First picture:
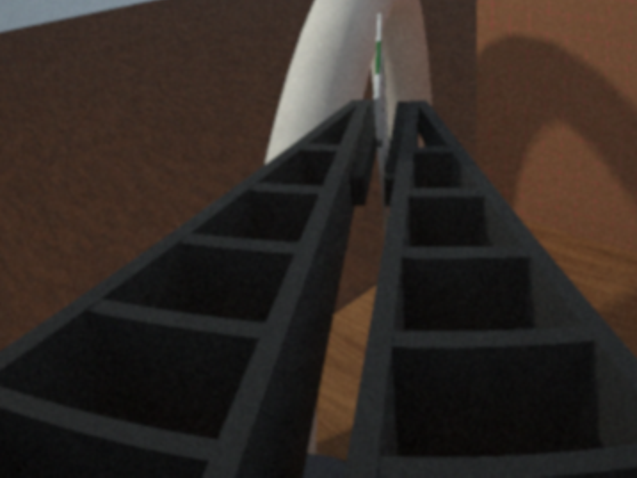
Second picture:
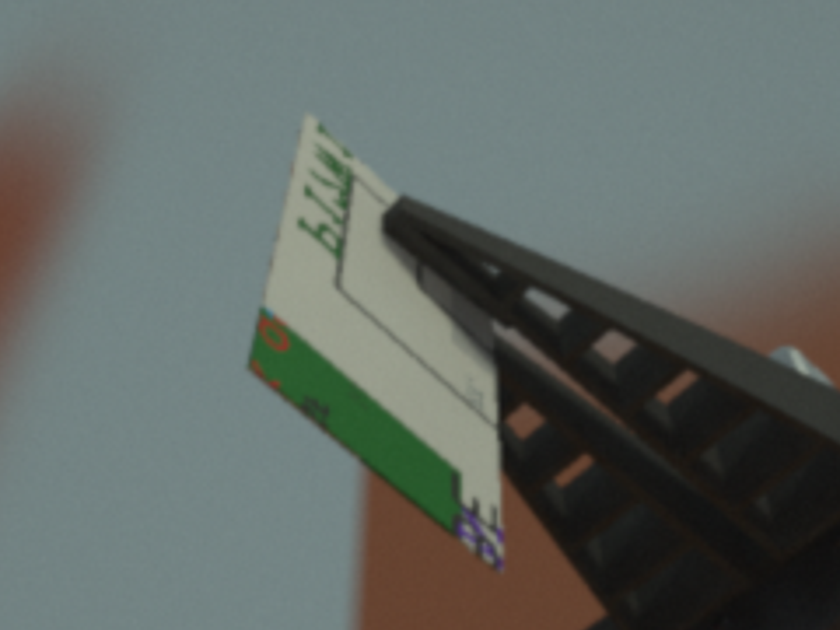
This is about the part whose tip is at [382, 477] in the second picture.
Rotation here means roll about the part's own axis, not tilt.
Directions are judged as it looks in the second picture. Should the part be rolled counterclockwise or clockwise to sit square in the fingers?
Counterclockwise

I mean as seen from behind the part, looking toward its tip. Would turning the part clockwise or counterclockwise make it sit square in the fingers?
Clockwise

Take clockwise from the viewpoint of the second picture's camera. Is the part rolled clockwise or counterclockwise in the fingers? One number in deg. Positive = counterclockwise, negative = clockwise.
-5
